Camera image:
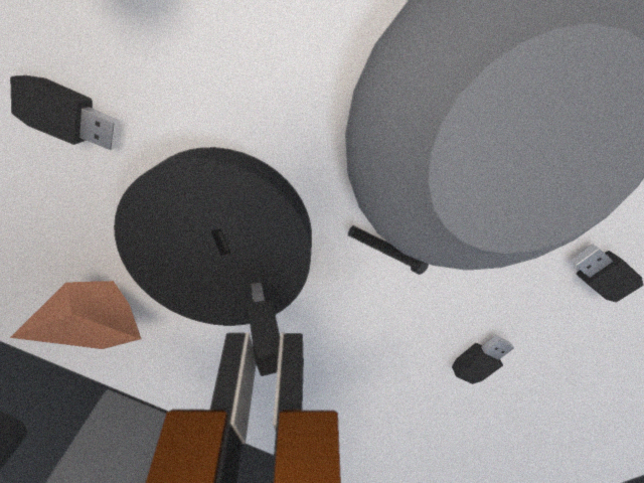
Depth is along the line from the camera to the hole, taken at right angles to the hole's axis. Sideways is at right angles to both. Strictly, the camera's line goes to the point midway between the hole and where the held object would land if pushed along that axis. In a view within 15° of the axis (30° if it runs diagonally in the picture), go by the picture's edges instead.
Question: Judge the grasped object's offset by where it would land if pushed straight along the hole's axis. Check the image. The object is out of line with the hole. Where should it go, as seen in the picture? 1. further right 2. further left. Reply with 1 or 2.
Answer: 2

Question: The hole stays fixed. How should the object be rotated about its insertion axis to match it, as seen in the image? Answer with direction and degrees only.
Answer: counterclockwise 13.0 degrees

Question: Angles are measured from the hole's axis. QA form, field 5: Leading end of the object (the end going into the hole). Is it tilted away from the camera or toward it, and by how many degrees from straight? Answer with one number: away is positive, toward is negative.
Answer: -3.7°

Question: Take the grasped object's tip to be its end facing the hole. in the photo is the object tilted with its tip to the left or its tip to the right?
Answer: left

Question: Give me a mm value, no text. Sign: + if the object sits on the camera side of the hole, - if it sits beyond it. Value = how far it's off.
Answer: -12.0

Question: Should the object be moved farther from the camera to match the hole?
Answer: No
